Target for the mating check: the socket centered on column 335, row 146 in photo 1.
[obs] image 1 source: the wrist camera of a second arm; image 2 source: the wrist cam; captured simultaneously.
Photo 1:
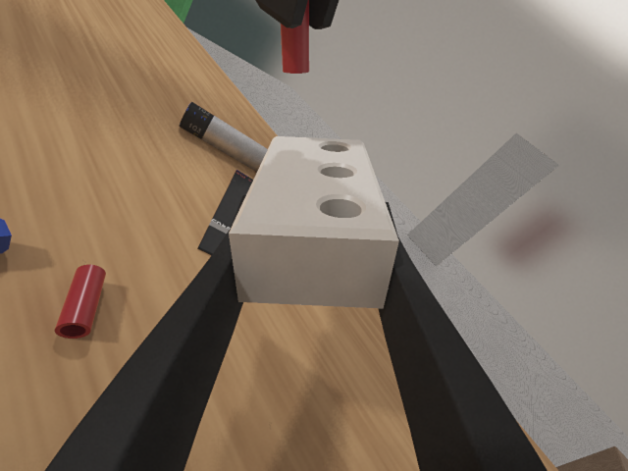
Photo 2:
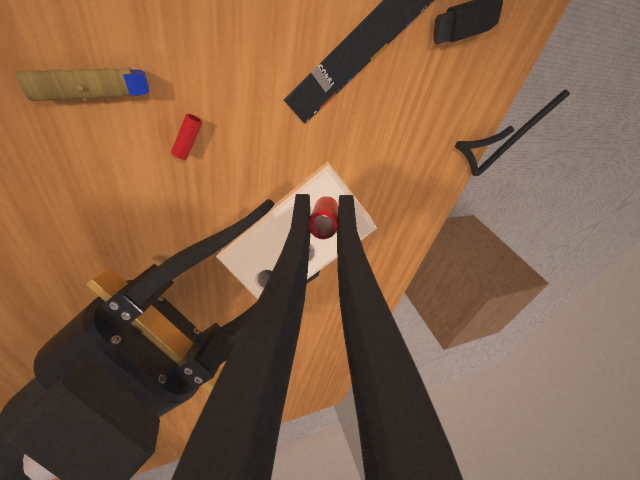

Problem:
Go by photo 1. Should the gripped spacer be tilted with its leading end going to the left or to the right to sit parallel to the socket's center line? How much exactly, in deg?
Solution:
left, 2°

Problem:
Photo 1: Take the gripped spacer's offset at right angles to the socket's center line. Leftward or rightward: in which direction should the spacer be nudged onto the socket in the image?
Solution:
Rightward

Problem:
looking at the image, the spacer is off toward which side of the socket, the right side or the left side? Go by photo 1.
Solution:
the left side

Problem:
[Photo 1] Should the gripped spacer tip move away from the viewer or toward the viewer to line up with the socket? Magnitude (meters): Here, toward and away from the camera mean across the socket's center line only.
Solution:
toward, 0.0025 m

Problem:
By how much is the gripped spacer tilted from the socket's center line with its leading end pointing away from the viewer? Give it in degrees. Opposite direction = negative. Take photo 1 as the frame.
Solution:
2

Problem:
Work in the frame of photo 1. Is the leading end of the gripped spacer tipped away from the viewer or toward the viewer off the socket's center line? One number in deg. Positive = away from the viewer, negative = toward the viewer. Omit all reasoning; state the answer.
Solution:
2

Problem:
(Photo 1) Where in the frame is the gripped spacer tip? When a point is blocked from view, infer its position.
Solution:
(296, 71)

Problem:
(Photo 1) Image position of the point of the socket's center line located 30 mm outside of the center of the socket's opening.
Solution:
(342, 50)

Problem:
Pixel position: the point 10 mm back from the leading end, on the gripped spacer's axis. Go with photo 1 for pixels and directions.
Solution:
(295, 35)

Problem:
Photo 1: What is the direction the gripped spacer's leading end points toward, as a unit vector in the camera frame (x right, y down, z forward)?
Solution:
[-0.01, 0.81, 0.59]

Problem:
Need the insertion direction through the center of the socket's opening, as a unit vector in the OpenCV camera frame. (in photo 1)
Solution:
[-0.04, 0.83, 0.56]

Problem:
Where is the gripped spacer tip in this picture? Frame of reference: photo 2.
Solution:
(326, 208)

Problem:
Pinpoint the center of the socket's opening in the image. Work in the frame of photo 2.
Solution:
(342, 224)

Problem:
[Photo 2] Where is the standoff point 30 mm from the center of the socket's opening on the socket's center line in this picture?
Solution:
(346, 247)

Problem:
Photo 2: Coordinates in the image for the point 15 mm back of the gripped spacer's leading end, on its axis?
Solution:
(324, 218)

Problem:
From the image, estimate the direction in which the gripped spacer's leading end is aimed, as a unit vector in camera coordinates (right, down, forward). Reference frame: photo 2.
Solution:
[0.07, -0.32, 0.94]

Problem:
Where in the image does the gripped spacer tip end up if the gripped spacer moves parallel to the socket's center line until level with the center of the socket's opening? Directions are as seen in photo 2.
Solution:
(326, 196)

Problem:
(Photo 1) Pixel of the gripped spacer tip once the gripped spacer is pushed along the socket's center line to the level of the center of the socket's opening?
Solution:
(295, 142)

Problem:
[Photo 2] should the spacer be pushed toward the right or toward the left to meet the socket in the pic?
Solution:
toward the right
